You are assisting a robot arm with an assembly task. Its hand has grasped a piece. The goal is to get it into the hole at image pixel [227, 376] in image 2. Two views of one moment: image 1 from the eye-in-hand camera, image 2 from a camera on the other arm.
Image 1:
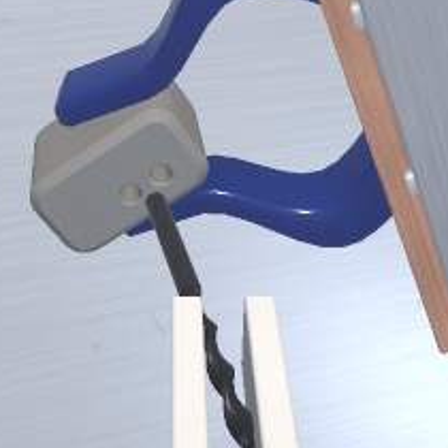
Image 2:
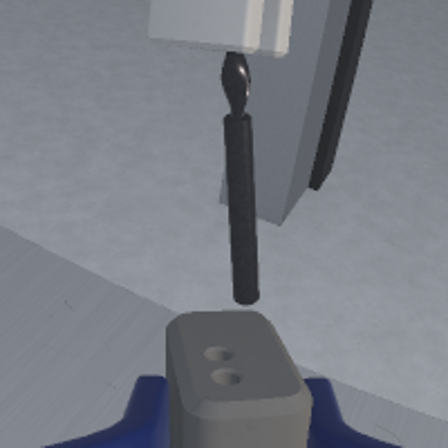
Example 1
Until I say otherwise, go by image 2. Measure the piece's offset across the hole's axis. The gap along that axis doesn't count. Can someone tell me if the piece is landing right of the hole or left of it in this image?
It's landing right of it.
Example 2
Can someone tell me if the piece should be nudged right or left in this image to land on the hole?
It should be nudged left.
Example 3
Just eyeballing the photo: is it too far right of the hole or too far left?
It's too far right.
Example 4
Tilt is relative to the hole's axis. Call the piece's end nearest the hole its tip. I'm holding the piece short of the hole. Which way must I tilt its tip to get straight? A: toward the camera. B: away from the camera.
A
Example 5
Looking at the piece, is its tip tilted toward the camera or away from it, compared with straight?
away
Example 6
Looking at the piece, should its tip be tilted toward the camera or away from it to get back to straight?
toward
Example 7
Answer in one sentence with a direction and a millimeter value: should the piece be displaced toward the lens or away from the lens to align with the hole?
It should be displaced 1.2 mm toward the lens.
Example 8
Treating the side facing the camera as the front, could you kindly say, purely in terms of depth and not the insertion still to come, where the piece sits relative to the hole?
Behind it
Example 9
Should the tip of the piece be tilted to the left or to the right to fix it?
The tip should be tilted to the left.
